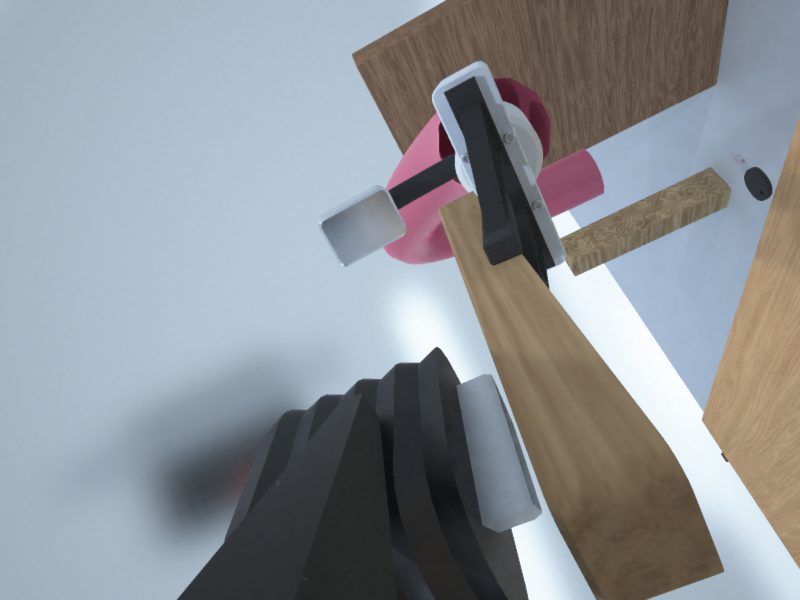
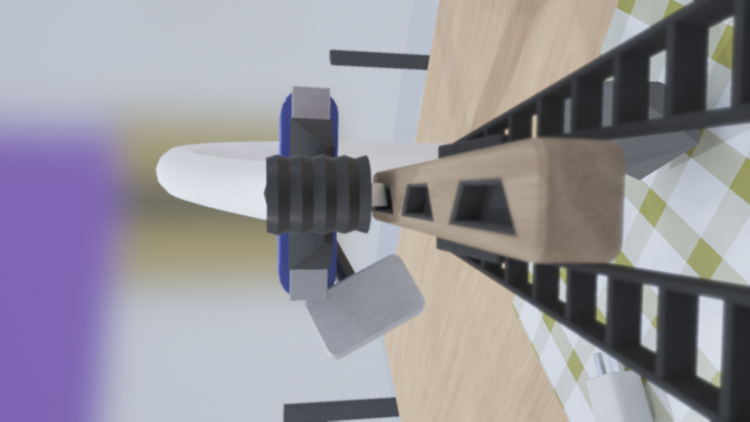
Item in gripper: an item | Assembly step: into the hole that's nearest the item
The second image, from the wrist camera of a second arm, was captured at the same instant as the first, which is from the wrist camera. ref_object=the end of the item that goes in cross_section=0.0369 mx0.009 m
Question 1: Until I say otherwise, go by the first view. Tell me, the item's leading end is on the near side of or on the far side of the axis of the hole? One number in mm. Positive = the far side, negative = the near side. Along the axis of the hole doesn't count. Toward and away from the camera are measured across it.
1.1
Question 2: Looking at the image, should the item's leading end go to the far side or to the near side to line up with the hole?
near side
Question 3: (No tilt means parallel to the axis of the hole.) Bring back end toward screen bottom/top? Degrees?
Toward screen bottom, 2°
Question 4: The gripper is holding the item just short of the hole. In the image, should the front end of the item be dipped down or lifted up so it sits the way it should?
up
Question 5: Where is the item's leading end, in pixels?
(517, 445)
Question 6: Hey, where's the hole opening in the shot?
(524, 430)
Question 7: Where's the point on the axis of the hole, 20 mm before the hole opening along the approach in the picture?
(421, 474)
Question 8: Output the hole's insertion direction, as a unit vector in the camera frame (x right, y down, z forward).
[0.89, -0.43, -0.16]
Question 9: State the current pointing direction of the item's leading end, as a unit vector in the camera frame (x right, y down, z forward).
[0.90, -0.41, -0.17]
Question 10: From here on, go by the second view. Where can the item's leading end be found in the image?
(378, 194)
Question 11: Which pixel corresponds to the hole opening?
(383, 199)
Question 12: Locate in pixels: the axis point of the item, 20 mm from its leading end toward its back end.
(331, 194)
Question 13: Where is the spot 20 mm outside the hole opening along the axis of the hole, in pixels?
(336, 198)
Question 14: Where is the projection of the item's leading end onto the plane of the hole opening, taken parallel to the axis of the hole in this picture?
(383, 194)
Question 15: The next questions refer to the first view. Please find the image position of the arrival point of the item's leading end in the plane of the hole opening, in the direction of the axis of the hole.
(529, 440)
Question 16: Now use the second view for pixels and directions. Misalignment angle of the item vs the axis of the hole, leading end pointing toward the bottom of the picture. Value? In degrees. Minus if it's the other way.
-1
